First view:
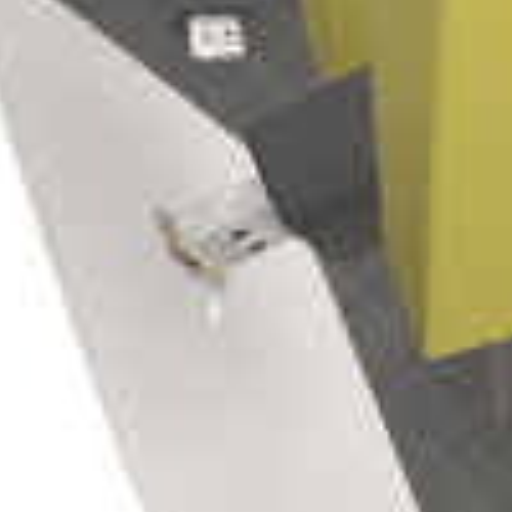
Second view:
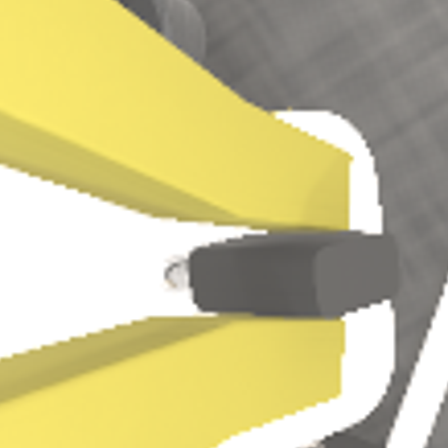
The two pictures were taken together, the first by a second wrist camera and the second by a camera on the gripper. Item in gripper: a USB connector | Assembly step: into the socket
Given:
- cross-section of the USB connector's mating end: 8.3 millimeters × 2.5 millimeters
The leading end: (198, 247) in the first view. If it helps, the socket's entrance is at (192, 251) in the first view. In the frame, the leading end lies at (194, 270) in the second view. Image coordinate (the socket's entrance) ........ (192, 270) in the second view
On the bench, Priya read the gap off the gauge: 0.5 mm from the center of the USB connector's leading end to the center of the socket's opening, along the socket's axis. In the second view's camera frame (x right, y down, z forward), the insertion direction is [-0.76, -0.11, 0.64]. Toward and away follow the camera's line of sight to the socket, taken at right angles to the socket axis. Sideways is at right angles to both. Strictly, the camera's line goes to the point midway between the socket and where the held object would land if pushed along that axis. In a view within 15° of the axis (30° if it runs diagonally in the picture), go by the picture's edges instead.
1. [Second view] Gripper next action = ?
It's lined up and straight, so slide it straight in.
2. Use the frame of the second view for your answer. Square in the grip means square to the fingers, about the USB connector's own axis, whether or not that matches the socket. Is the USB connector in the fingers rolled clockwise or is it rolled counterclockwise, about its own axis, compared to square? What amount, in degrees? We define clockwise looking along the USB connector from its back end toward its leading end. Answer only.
counterclockwise, 14 deg
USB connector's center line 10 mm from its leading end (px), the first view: (333, 178)
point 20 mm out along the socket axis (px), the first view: (469, 115)
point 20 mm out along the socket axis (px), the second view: (302, 272)
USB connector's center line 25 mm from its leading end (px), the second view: (337, 273)
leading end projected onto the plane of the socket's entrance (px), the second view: (192, 270)
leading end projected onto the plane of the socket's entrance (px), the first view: (191, 251)
